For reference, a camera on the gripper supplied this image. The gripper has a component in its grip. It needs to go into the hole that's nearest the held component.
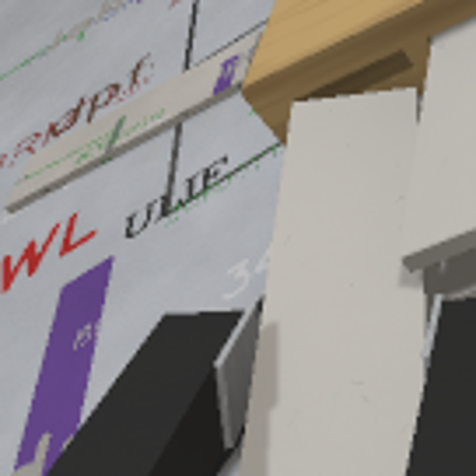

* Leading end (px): (355, 101)
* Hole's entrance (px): (354, 85)
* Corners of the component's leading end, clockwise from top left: (292, 102), (416, 86), (418, 101), (295, 117)
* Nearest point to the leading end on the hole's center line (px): (350, 99)
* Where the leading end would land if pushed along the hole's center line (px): (359, 87)
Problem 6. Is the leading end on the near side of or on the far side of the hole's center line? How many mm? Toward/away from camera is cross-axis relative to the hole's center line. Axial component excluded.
0 mm
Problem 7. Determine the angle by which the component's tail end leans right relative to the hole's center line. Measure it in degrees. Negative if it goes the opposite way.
6
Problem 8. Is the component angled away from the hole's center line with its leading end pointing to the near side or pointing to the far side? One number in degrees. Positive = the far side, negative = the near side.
6
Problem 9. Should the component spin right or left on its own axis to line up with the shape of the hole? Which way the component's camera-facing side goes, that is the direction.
Left
